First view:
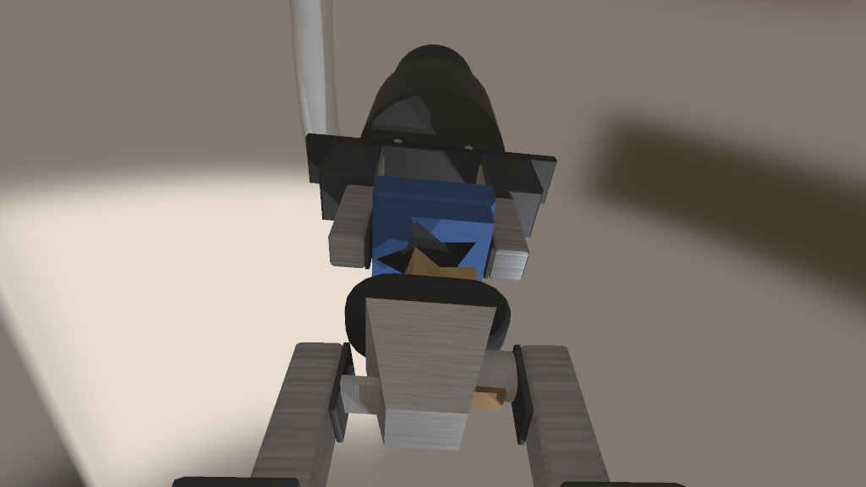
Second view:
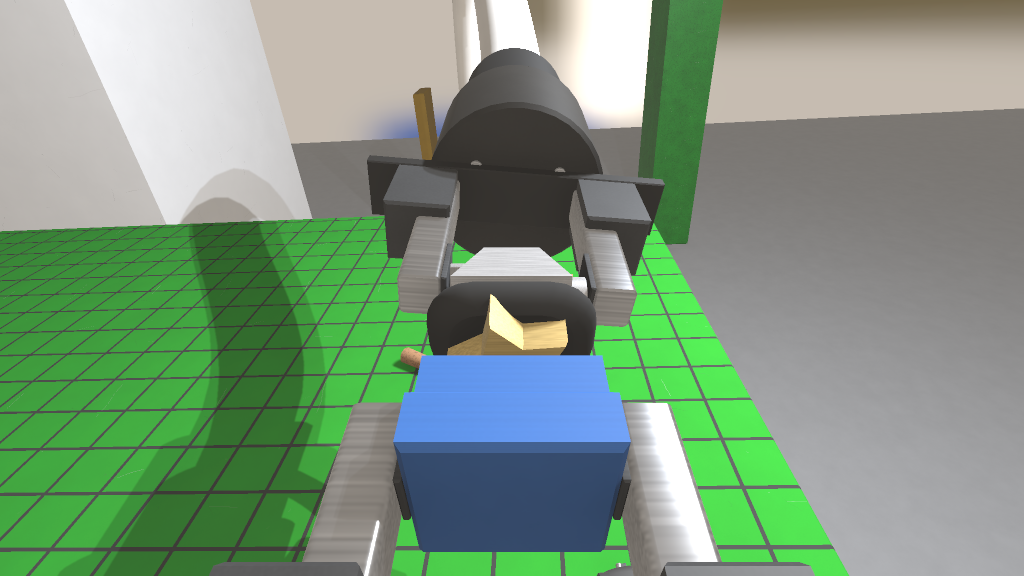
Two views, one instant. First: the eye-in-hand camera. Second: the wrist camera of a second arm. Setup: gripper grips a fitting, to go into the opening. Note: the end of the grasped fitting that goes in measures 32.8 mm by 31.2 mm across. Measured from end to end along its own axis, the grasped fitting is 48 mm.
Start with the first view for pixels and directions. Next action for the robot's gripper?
It's lined up and straight, so guide it straight in.
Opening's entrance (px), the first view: (428, 263)
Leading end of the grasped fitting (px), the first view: (428, 286)
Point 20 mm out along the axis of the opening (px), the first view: (427, 305)
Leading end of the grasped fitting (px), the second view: (511, 373)
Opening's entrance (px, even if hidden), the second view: (512, 410)
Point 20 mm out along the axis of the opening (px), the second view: (512, 351)
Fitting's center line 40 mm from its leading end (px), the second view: (511, 281)
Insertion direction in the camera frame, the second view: [0.00, 0.61, -0.80]
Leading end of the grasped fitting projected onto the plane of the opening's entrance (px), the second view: (511, 410)
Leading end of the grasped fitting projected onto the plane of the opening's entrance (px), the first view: (428, 263)
